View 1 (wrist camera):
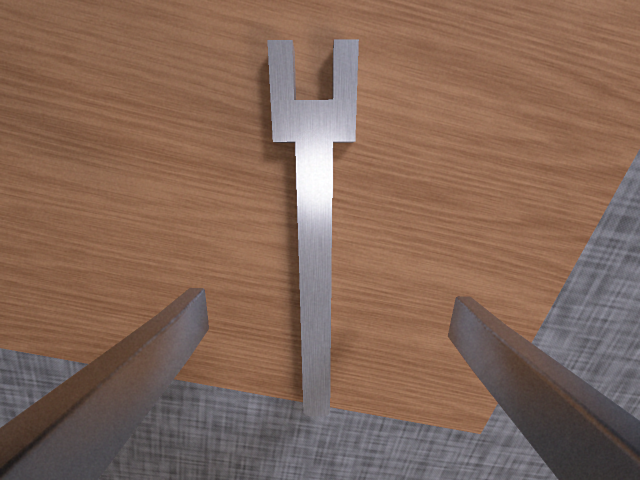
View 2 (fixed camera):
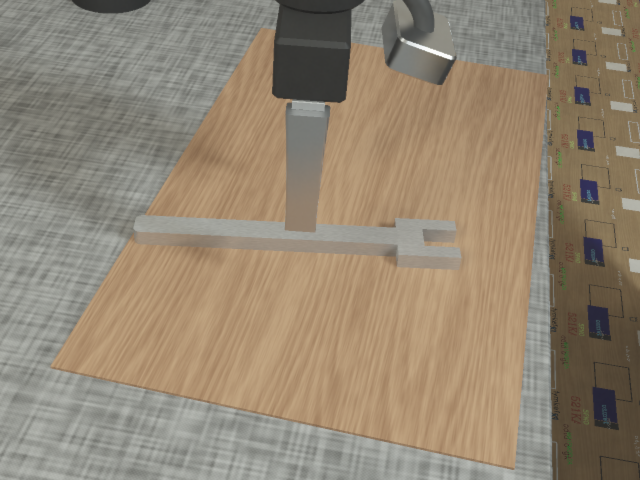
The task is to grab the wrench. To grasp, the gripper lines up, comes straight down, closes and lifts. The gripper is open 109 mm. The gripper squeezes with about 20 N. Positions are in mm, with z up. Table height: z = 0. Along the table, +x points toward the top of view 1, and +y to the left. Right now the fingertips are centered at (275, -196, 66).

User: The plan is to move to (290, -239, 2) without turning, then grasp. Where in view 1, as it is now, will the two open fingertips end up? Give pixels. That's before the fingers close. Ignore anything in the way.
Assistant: (309, 236) and (473, 241)

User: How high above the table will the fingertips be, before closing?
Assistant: 2 mm

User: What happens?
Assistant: A finger hits the wrench on the way in.

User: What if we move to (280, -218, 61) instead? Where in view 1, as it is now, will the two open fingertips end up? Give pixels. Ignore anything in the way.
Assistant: (257, 294) and (494, 301)

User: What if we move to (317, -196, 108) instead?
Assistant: (114, 253) and (556, 267)

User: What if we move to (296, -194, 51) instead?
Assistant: (209, 253) and (436, 260)

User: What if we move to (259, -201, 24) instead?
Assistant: (247, 294) and (423, 300)

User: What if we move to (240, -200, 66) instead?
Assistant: (223, 374) and (446, 381)

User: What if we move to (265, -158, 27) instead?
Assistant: (173, 288) and (354, 294)

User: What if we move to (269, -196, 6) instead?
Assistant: (246, 268) and (407, 273)

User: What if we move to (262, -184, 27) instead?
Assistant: (216, 293) and (396, 298)
